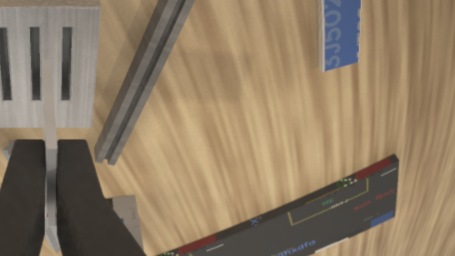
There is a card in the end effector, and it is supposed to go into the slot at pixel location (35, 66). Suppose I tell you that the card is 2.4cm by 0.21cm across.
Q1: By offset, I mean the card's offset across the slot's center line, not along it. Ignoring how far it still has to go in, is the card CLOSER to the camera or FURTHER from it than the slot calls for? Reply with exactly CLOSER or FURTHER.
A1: FURTHER
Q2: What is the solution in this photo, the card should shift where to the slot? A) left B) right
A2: A
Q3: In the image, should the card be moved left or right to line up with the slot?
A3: Left
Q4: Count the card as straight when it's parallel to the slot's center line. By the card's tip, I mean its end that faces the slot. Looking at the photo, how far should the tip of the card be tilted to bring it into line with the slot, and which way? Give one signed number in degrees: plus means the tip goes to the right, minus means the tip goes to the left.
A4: 2.1°
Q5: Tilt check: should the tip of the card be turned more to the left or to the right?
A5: right
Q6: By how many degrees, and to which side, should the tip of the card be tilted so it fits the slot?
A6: 2.1° to the right
